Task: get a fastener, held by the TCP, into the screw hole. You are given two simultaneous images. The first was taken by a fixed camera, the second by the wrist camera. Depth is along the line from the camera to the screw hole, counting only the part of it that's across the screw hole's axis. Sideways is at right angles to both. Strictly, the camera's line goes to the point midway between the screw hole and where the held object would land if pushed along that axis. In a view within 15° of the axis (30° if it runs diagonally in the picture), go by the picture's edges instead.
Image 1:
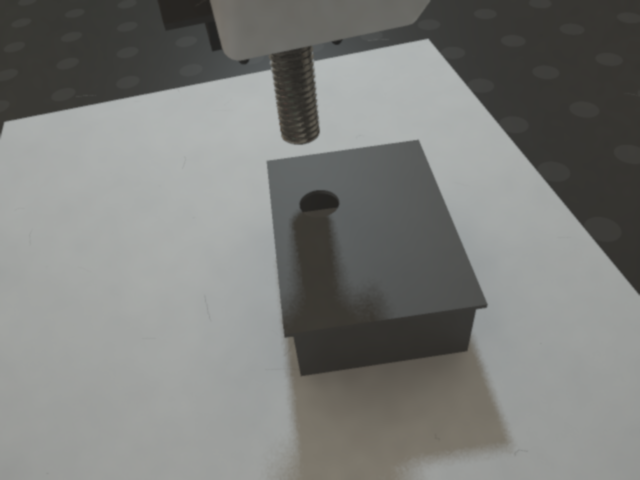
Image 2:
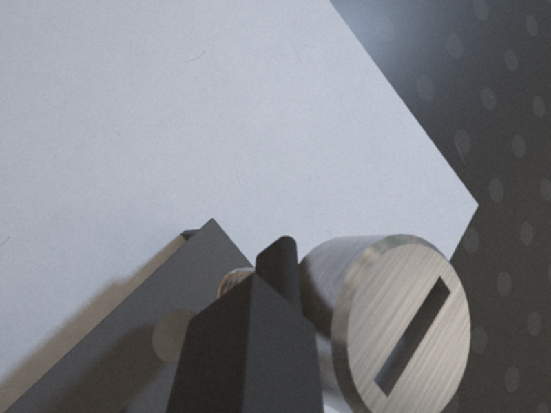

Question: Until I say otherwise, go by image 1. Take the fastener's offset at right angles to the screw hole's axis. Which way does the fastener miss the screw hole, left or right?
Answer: left
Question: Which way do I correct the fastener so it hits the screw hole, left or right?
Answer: right
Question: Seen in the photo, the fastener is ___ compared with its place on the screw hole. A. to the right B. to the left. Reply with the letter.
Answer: B
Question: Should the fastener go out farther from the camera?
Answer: No
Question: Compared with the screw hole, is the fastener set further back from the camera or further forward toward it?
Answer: Further back
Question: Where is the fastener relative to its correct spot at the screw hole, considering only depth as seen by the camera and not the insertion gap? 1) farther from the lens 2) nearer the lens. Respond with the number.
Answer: 1
